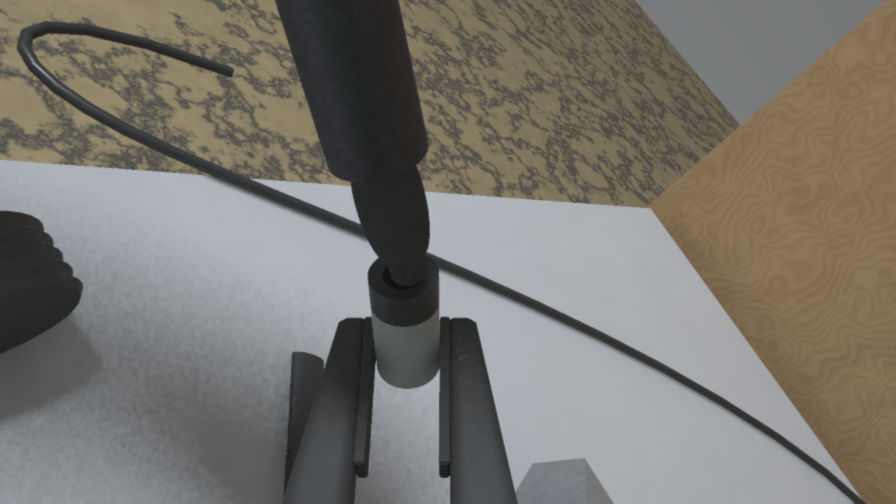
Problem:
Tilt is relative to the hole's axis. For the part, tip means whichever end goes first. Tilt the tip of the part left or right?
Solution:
Left
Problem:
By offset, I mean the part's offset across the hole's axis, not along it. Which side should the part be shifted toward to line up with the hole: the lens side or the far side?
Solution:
the far side
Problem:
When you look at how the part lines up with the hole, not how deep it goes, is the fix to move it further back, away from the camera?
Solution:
Yes
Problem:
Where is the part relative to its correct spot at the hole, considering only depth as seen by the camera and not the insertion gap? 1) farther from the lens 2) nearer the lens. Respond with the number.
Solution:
2
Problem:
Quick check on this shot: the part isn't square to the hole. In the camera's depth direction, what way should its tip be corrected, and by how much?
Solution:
Away from the camera, 4°
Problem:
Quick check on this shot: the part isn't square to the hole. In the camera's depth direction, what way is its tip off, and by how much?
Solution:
Toward the camera, 4°
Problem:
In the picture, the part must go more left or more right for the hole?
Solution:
More left
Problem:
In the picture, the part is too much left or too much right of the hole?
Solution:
Too much right
